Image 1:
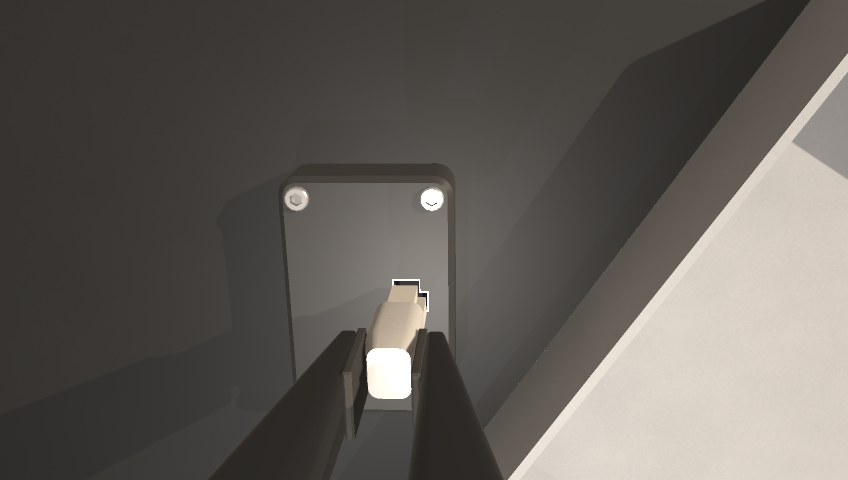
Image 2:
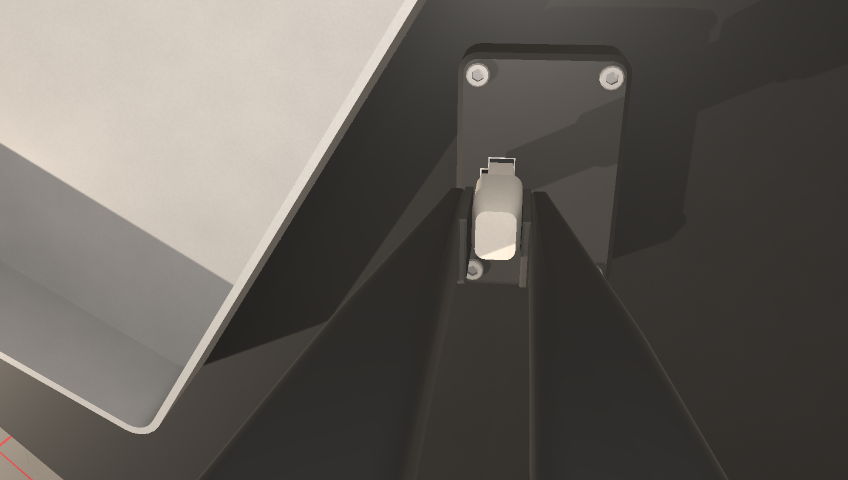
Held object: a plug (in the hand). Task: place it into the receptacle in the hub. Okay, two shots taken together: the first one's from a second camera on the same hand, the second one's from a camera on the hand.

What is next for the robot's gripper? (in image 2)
It's lined up and straight, so slide it straight in.
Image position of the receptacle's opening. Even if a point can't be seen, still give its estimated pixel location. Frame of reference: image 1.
(406, 301)
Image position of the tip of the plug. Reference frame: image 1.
(405, 305)
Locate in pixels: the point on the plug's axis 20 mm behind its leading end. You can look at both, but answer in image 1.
(397, 338)
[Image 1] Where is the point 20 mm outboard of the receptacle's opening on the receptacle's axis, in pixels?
(398, 332)
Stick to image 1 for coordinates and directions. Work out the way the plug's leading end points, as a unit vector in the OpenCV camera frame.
[0.07, -0.31, 0.95]
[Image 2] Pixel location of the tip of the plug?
(500, 182)
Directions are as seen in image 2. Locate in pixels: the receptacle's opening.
(501, 178)
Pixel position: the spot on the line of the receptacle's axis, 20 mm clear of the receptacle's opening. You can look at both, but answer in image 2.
(498, 204)
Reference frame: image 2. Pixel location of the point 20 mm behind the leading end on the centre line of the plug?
(498, 208)
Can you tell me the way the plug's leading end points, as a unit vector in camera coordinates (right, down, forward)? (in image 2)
[0.13, -0.40, 0.91]
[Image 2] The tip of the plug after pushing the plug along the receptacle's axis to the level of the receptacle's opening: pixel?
(500, 178)
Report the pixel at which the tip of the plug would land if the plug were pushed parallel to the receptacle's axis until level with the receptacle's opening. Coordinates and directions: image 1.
(406, 300)
